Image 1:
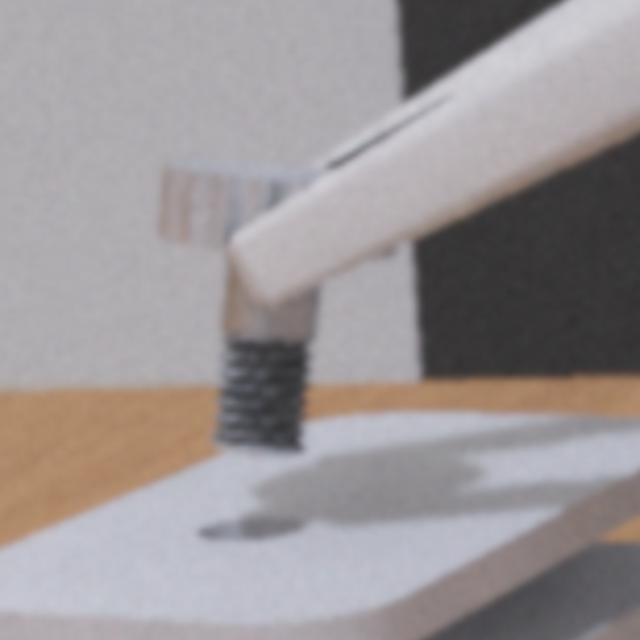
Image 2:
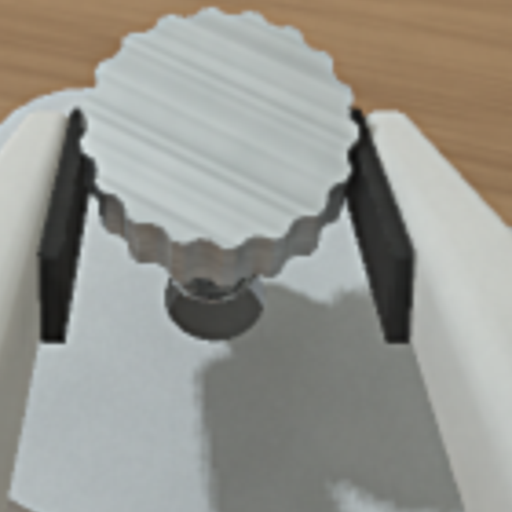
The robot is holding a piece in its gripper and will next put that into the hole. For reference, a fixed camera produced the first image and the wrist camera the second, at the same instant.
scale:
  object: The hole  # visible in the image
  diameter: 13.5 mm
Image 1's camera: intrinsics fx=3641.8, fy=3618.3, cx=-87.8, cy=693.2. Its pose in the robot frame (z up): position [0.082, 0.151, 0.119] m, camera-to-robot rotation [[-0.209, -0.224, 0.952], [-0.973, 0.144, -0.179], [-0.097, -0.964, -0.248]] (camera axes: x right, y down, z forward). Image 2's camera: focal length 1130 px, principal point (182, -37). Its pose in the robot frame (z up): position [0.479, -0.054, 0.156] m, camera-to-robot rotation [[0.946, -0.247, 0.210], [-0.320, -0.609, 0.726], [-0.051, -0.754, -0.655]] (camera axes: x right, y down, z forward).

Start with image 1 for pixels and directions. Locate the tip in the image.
(257, 449)
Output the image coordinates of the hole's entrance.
(251, 529)
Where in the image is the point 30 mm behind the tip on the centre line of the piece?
(280, 204)
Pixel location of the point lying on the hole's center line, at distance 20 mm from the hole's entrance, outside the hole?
(239, 369)
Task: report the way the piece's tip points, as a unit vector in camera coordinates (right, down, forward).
[-0.07, 0.97, 0.22]
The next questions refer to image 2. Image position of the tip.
(212, 261)
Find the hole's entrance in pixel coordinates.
(214, 295)
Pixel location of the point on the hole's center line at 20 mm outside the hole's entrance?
(209, 203)
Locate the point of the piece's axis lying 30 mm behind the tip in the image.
(218, 138)
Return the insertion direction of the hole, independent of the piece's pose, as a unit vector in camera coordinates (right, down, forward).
[0.05, 0.75, 0.65]
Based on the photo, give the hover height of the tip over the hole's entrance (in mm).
9.9 mm
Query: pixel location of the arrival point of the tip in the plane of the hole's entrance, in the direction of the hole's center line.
(214, 305)
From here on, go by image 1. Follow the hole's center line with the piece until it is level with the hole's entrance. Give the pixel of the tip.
(263, 528)
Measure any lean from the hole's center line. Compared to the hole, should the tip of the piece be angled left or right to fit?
Right.
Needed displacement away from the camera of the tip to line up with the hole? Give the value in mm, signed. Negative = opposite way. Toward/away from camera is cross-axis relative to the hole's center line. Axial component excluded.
0.1
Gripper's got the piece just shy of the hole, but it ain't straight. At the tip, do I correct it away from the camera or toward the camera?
Away
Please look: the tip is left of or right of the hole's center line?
Right
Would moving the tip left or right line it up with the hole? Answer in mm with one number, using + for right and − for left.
-1.4
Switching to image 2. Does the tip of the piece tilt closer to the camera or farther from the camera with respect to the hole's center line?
Farther
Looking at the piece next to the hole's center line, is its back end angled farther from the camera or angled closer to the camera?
Closer
